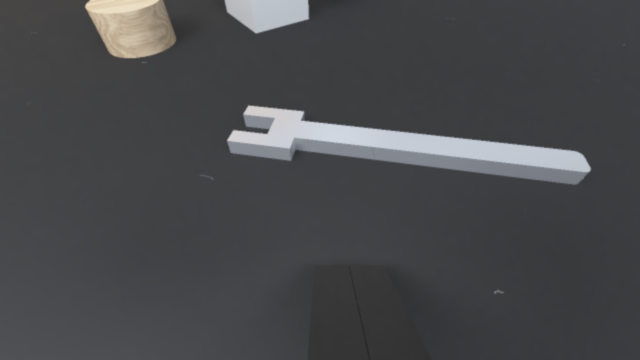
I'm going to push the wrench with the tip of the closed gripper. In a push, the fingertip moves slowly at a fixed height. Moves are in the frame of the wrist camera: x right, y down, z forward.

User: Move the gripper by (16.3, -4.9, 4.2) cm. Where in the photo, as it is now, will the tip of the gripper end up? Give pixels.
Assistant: (638, 163)

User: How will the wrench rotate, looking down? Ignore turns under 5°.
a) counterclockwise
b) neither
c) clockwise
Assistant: b

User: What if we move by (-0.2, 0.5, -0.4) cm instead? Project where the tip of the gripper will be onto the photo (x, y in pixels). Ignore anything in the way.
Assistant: (343, 292)

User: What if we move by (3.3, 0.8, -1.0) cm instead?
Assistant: (439, 307)

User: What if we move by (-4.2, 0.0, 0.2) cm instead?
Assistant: (245, 276)

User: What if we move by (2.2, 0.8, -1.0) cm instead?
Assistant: (409, 306)

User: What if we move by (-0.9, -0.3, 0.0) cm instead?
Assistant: (325, 269)
